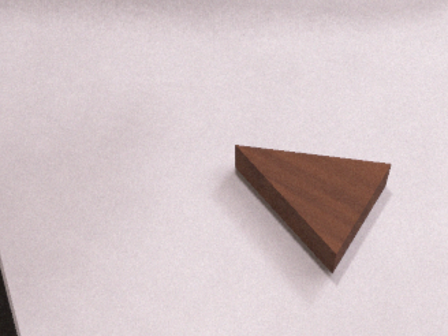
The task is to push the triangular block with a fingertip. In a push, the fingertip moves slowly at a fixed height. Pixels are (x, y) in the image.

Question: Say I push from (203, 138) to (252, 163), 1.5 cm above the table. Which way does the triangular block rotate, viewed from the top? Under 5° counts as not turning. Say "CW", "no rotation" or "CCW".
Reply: no rotation
